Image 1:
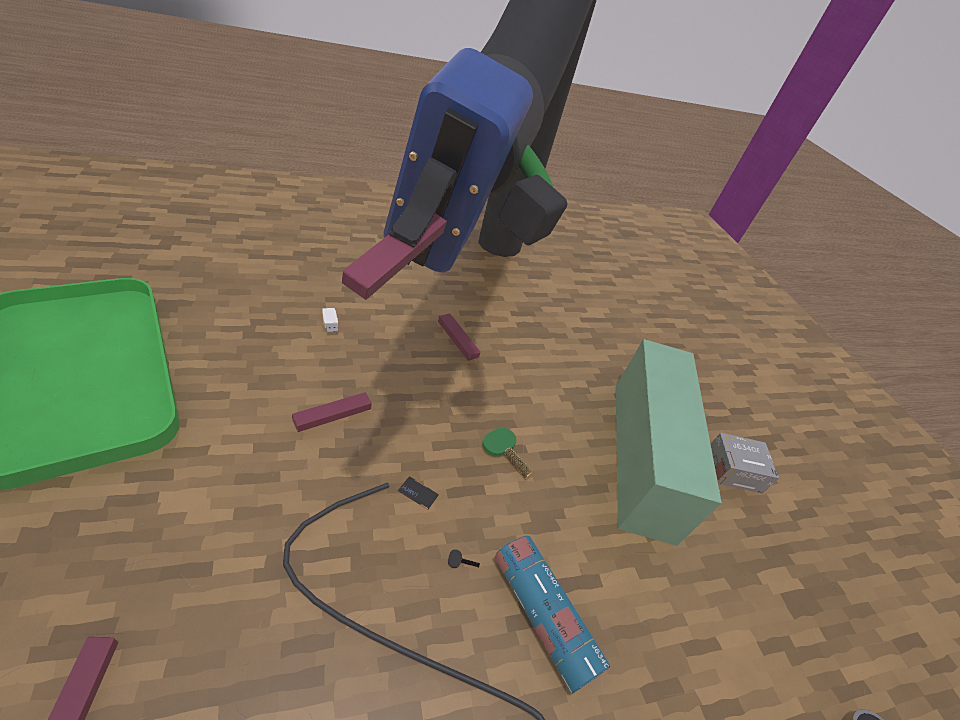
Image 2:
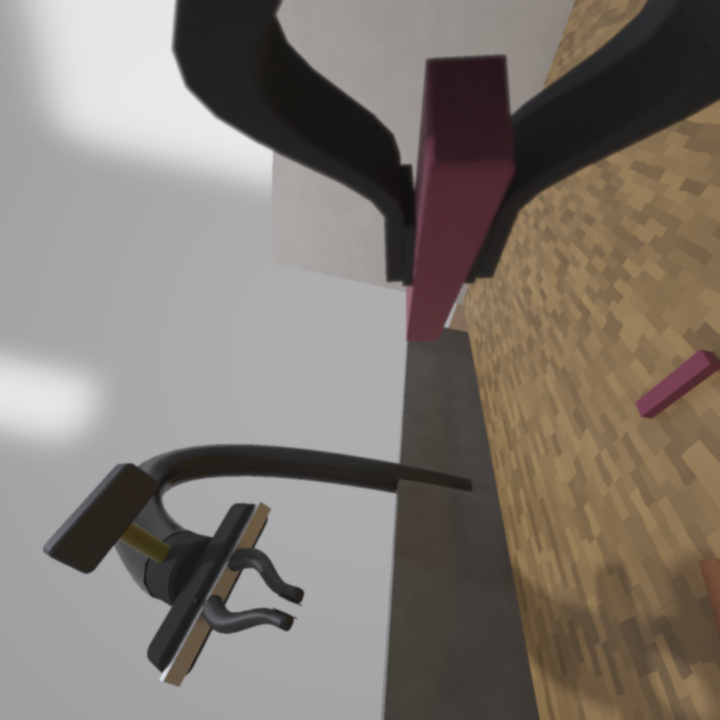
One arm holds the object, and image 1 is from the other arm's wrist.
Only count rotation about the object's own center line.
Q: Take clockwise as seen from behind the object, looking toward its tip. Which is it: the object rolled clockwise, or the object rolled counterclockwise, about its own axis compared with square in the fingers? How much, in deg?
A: clockwise, 2.3°
